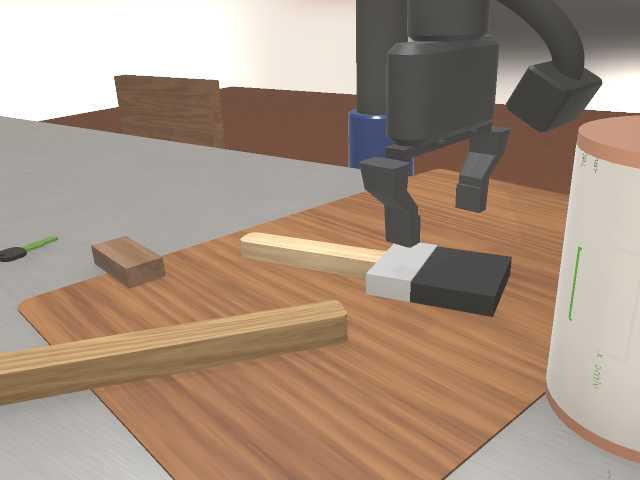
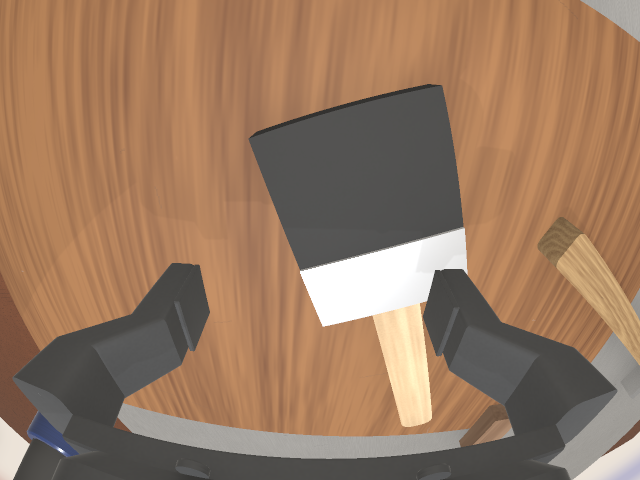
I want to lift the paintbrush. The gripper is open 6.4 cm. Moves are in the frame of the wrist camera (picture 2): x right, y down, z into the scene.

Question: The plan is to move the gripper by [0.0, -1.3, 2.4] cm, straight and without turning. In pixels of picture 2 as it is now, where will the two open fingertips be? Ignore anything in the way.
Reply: [228, 242] and [407, 246]

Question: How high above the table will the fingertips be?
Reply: 0.2 cm

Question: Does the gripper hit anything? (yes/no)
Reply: yes
